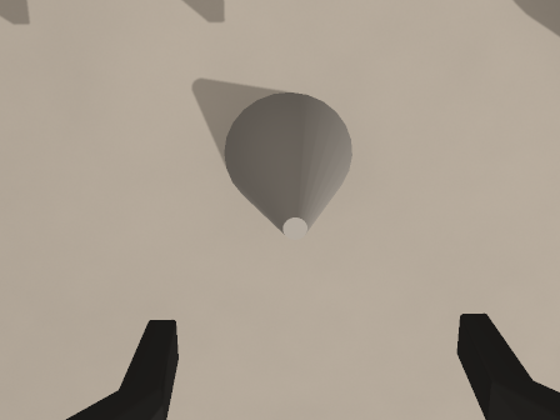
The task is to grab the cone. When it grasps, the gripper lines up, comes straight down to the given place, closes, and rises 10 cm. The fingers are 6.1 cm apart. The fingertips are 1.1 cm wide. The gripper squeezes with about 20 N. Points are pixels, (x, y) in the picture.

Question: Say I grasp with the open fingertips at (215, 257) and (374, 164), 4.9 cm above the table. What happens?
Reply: It's held firmly, and lifts cleanly.
